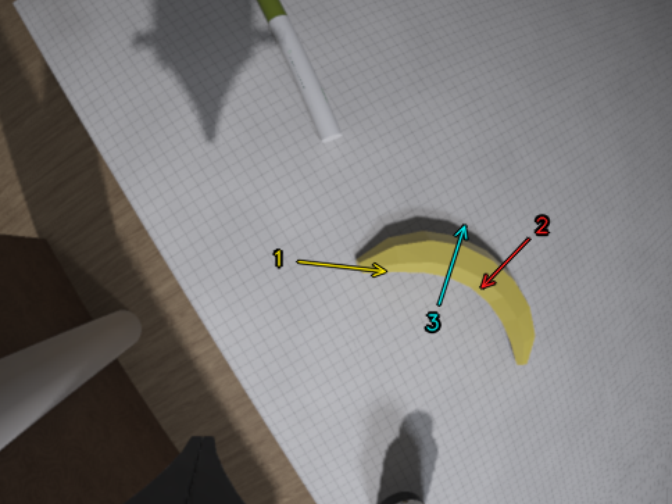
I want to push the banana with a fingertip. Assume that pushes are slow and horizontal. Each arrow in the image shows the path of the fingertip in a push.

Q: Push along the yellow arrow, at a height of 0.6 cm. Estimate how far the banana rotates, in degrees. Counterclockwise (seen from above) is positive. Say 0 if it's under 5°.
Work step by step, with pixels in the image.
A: The push goes from [298, 261] to [384, 271].
In the image, it goes mostly right.
The center of mass is at [472, 281]. Projected to the push's height, it's at [468, 280].
The push's line passes through the center of mass.
Pushing right, through the center of mass, slides it with almost no turn.
Answer: 0
